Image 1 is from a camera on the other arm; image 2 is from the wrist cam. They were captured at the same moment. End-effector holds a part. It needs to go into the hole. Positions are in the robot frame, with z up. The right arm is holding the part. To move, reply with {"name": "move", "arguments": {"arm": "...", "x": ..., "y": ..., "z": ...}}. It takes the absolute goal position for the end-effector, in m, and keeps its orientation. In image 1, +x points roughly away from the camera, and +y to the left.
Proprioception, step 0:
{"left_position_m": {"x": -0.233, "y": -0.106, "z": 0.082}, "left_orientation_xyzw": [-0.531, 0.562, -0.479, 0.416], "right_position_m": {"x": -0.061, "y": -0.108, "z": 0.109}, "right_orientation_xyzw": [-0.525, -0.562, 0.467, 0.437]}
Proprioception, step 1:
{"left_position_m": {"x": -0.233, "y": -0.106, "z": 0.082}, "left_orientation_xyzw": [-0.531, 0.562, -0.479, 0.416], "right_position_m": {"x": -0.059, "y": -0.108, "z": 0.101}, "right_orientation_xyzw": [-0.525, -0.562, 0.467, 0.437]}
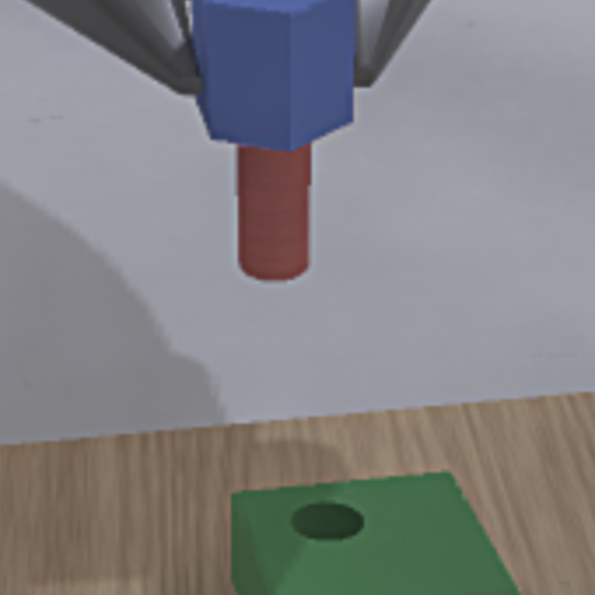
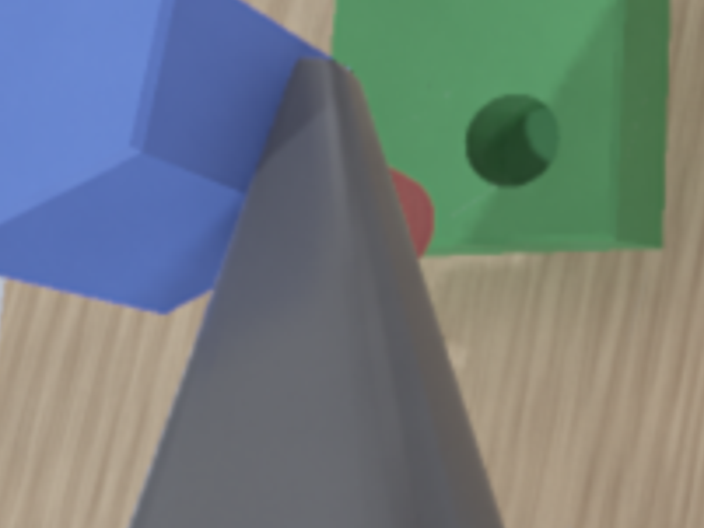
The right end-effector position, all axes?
{"x": -0.059, "y": -0.108, "z": 0.101}
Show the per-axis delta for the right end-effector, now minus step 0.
{"x": 0.002, "y": 0.000, "z": -0.008}
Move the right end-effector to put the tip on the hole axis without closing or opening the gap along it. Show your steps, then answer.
Now at {"x": -0.059, "y": -0.108, "z": 0.101}
Move by {"x": -0.015, "y": -0.009, "z": 0.000}
x: -0.059 - 0.015 = -0.074
y: -0.108 - 0.009 = -0.117
z: 0.101 + 0.000 = 0.101
Answer: {"name": "move", "arguments": {"arm": "right", "x": -0.074, "y": -0.117, "z": 0.101}}
